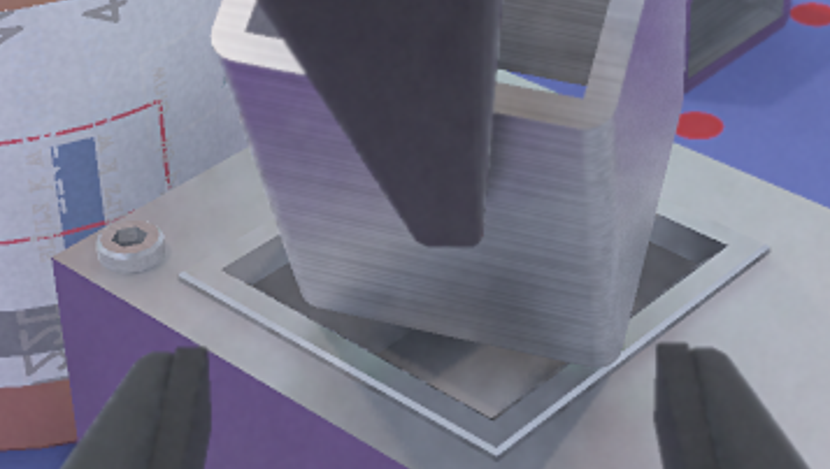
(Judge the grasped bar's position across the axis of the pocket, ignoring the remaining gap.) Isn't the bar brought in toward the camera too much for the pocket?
Yes

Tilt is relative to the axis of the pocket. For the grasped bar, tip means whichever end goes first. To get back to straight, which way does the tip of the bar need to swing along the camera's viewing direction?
Toward the camera

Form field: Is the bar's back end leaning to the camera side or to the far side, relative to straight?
The back end leans 30° to the camera side.

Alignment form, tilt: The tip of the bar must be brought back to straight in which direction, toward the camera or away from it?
The tip must be brought back 30° toward the camera.

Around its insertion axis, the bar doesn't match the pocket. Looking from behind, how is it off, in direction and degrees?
Counter-clockwise by 25°

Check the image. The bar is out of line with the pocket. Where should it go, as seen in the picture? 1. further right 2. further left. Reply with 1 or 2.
2

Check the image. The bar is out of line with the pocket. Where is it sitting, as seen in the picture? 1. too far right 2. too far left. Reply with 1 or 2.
1

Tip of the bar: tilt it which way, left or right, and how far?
3° to the left
